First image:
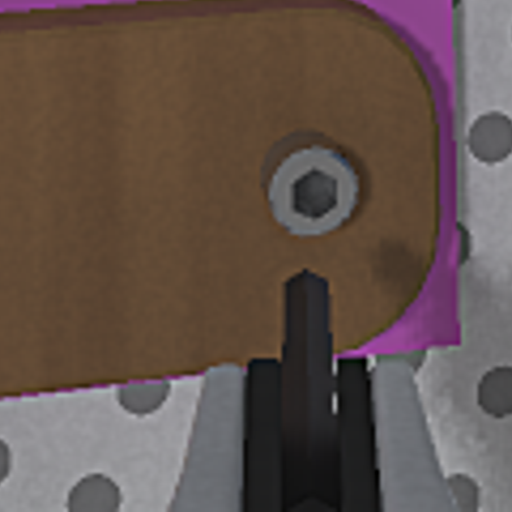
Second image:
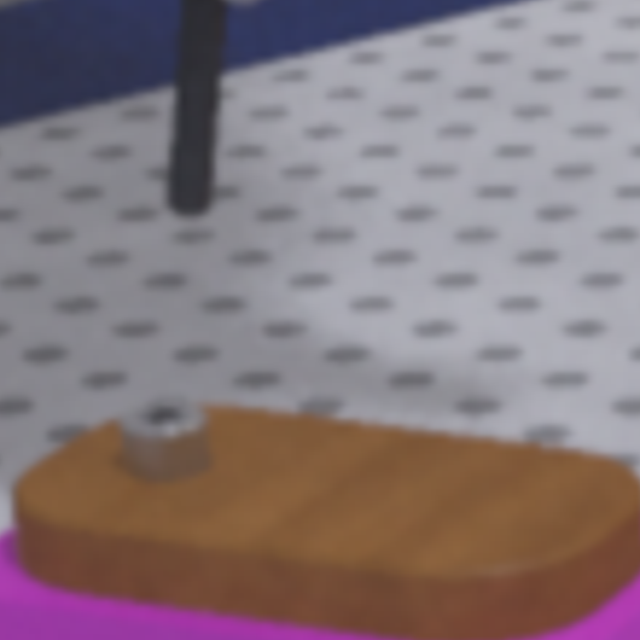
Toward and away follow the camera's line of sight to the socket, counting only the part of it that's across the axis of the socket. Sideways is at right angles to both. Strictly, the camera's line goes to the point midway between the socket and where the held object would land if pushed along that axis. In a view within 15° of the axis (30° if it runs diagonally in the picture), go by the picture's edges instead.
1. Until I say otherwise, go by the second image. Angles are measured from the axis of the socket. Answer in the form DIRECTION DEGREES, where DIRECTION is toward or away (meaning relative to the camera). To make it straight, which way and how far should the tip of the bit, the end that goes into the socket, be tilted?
toward 6
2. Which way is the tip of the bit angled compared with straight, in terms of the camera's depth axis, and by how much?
Away from the camera, 6°
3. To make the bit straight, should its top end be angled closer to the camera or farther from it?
It should be angled farther from the camera.
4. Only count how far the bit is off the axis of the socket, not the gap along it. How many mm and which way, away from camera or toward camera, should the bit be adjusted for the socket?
3 mm away from the camera.
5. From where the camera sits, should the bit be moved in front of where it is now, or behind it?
behind
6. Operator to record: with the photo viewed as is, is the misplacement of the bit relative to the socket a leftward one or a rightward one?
Rightward
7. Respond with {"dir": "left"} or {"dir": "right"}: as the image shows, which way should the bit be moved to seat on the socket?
{"dir": "left"}
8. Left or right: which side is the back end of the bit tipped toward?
Right
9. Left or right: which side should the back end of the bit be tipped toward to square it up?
Left
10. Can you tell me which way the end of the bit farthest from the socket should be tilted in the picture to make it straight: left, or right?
Left
